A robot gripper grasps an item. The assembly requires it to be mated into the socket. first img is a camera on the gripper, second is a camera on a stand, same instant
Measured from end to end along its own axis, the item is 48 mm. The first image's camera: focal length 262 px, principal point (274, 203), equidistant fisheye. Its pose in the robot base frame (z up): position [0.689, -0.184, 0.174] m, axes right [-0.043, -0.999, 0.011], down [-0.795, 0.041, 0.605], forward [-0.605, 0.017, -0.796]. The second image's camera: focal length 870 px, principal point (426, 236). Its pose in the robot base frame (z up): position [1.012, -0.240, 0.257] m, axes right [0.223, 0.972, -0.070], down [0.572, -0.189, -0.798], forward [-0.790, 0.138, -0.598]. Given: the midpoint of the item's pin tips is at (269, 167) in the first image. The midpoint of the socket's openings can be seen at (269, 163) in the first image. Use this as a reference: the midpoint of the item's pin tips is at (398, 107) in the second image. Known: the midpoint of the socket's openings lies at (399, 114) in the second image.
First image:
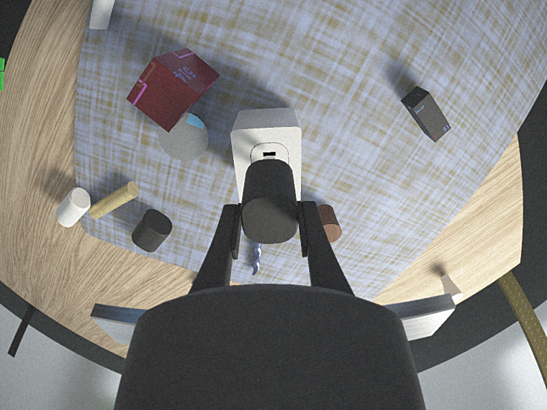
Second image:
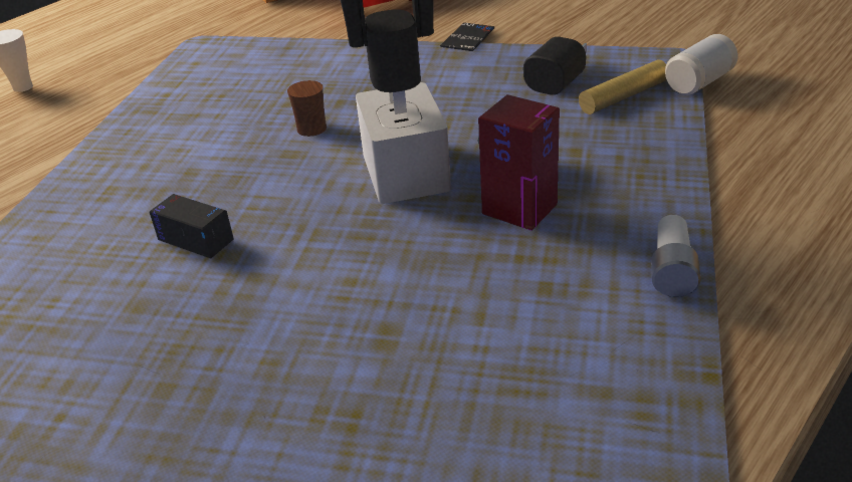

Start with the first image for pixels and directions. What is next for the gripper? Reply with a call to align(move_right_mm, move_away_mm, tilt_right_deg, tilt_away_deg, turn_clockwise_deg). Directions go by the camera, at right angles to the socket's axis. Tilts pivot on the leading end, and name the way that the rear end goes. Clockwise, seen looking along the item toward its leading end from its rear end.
align(0.0, 0.0, 0, 0, 0)
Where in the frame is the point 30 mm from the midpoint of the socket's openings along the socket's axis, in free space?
(269, 192)
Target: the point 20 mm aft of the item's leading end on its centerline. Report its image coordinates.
(269, 186)
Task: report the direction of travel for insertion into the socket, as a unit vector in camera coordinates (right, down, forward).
[-0.01, -0.61, 0.80]
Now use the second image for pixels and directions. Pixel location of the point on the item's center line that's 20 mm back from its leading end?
(394, 72)
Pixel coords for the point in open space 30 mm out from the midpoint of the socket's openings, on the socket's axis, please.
(393, 61)
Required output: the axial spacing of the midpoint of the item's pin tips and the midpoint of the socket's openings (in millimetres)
4.1
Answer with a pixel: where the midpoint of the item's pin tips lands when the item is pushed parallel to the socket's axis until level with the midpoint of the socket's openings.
(399, 114)
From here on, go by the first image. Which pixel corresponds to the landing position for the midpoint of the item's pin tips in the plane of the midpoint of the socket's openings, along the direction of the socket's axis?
(269, 163)
